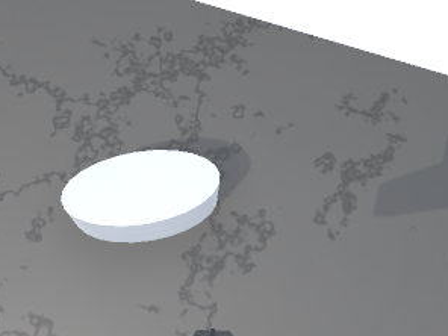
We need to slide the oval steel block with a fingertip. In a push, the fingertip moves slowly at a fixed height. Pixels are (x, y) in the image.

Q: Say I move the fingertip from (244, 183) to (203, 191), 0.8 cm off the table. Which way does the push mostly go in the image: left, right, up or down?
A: left

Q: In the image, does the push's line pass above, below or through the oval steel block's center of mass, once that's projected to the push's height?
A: Through it

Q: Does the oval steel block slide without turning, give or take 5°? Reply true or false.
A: true
